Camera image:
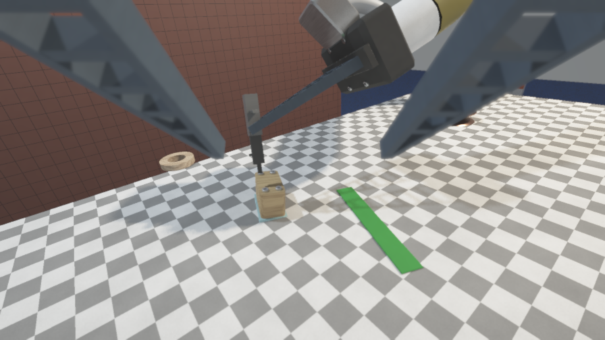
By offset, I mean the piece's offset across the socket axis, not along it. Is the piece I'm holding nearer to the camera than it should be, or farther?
It's farther than it should be.

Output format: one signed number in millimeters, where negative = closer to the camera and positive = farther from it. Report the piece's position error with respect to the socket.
3.9

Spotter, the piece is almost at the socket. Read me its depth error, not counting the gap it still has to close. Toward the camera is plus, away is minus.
-3.9 mm

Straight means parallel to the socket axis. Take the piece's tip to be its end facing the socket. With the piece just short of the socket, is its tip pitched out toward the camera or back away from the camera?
Out toward the camera

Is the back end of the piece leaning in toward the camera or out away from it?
away

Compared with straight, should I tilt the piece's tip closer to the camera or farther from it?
Farther from the camera.

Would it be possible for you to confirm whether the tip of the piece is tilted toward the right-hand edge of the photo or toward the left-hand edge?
It is tilted toward the right-hand edge.

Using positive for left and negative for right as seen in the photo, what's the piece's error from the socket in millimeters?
+6.1 mm
